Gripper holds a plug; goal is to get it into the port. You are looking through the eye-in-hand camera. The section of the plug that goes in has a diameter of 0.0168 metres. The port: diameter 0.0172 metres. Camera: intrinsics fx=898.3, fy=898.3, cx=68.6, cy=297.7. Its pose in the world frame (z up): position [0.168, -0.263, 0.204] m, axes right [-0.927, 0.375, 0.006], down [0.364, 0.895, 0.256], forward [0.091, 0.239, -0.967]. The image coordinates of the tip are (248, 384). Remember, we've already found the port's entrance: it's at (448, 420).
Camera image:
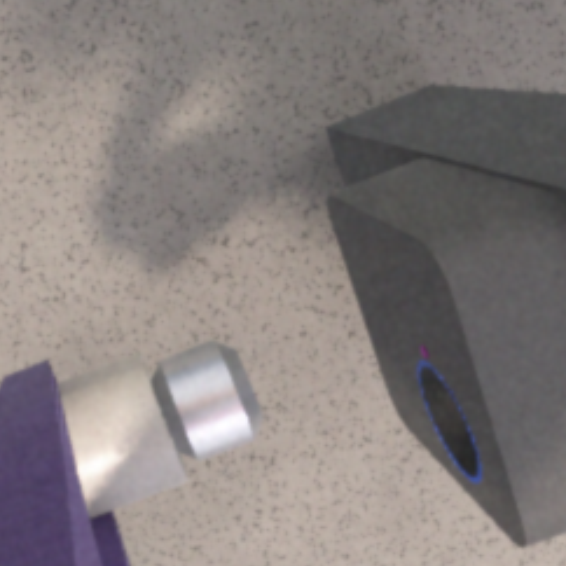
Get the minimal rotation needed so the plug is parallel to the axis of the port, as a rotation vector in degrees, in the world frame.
[0, 0, 0]
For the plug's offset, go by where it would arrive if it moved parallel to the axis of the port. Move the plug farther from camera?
No
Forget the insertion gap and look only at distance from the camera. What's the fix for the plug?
Move it toward the camera.
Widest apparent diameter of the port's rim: 123 px
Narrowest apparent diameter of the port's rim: 29 px
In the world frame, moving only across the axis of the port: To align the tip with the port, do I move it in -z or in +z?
+z
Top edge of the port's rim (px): (423, 365)
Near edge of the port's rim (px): (464, 418)
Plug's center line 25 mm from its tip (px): (99, 440)
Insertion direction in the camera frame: [0.93, -0.36, -0.09]
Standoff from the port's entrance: 24.3 mm
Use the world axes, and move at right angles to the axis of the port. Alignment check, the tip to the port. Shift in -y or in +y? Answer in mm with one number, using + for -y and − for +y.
-11.8
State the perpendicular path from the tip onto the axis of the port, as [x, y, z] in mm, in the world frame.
[0.0, 11.8, 10.4]
